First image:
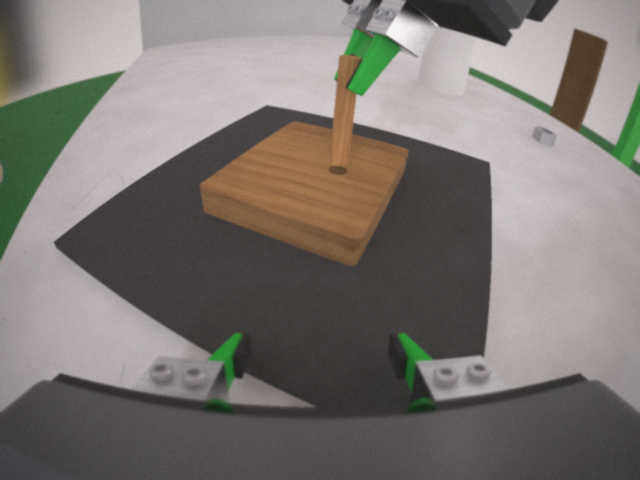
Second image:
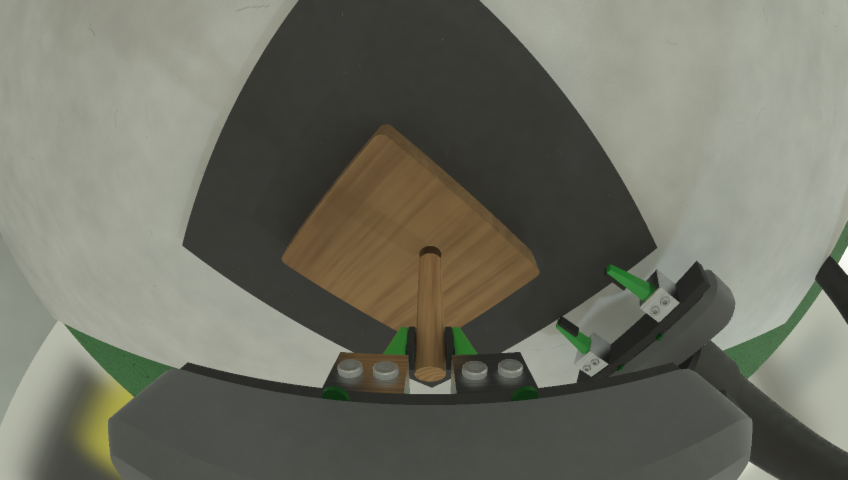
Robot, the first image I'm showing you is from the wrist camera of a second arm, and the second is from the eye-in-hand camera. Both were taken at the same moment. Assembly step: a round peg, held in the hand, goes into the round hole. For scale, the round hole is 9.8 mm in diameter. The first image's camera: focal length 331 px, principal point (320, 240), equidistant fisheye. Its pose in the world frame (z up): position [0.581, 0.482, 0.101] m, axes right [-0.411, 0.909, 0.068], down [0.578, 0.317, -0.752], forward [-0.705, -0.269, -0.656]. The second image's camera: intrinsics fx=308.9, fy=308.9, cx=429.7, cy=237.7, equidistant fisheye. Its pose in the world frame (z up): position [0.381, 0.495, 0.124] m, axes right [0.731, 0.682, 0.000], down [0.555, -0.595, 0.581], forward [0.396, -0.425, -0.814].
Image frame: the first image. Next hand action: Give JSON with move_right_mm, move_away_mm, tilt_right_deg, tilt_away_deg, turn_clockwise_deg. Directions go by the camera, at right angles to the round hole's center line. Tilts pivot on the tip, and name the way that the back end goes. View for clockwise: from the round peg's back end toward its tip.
{"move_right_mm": 0.0, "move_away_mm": 0.0, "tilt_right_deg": 0, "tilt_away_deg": 0, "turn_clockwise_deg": 0}
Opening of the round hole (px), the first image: (337, 170)
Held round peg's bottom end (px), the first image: (338, 161)
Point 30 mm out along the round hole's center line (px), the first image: (343, 115)
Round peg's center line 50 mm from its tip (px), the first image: (349, 64)
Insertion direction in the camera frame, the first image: [-0.07, 0.75, 0.66]
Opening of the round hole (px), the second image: (430, 254)
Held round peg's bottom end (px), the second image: (430, 262)
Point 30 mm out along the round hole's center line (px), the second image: (430, 306)
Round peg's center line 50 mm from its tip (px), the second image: (430, 364)
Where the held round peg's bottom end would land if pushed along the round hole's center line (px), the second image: (430, 254)
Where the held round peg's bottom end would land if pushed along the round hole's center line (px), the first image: (337, 170)

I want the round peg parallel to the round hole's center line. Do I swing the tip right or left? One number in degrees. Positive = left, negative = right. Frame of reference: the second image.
0

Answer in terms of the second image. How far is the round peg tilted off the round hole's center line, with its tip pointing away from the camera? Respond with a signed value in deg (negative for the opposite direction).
0
